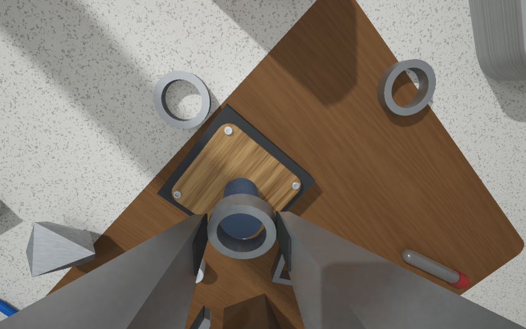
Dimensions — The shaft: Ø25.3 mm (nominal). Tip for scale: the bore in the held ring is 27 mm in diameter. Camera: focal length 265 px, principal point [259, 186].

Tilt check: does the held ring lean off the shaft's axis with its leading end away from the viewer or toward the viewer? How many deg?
toward, 10°
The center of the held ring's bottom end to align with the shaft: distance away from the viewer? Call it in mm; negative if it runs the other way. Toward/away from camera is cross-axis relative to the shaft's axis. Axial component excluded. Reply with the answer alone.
0.9
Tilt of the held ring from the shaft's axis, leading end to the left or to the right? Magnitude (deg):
right, 6°
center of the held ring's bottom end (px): [243, 221]
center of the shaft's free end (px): [241, 219]
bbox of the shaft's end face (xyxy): [220, 200, 262, 238]
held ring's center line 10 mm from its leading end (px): [241, 232]
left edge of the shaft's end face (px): [220, 220]
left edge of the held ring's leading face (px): [210, 220]
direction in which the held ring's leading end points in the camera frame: [0.02, -0.50, 0.87]
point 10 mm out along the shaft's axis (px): [241, 228]
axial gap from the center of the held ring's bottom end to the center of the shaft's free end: 3.7 mm
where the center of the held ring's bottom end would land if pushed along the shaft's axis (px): [243, 218]
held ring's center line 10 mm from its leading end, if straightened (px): [243, 230]
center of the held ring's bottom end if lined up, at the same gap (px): [241, 222]
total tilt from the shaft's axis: 11°
